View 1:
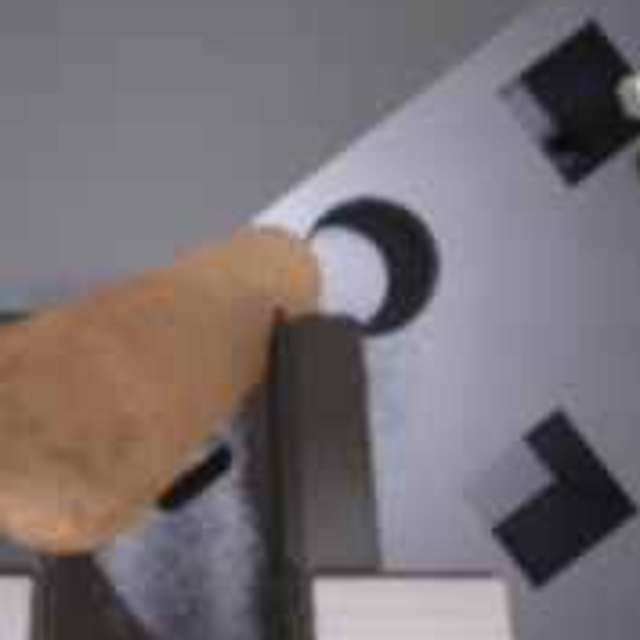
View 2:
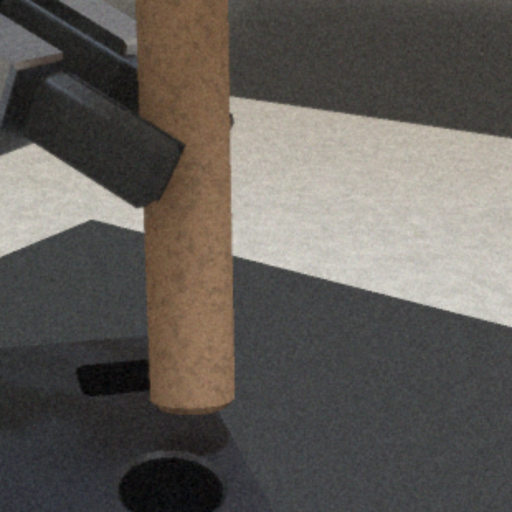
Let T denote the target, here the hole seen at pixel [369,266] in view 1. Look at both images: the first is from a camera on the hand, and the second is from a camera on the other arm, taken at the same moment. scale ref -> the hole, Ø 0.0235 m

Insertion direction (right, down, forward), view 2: [-0.04, 0.87, 0.49]
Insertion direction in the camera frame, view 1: [0.00, 0.01, 1.00]
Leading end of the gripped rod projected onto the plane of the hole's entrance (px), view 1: (262, 283)
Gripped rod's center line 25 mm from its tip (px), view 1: (236, 303)
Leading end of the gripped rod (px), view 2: (192, 406)

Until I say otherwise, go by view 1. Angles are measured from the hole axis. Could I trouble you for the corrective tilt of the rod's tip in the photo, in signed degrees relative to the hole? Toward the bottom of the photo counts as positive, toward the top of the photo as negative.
+11°

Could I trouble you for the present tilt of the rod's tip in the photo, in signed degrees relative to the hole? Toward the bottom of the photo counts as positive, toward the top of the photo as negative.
-11°
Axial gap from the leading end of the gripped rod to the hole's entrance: 9 mm
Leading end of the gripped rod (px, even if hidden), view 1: (266, 280)

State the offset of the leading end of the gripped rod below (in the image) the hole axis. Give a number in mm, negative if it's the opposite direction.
3

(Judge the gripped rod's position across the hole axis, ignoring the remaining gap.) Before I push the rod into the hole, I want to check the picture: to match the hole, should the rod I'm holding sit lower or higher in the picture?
higher
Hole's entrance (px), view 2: (171, 484)
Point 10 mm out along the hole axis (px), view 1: (380, 262)
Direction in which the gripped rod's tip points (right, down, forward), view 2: [0.03, 0.98, 0.19]

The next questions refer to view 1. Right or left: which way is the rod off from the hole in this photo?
It's off to the left.
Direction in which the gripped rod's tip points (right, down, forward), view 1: [0.27, -0.18, 0.95]
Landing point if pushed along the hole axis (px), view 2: (191, 436)
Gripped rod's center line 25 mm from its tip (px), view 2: (190, 302)

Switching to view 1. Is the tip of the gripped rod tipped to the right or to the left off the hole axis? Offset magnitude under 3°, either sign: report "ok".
Right

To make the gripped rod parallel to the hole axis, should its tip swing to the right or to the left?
Left
